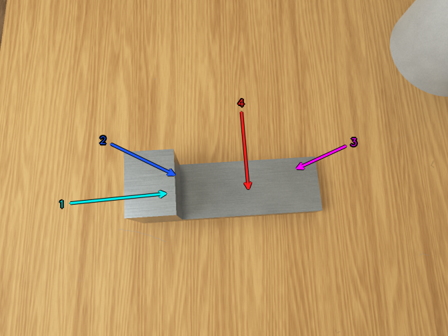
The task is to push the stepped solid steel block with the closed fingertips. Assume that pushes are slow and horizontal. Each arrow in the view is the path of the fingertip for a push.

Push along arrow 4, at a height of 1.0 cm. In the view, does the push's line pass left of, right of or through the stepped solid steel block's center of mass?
Right of it

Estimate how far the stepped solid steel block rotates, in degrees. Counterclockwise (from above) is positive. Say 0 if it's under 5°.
-26
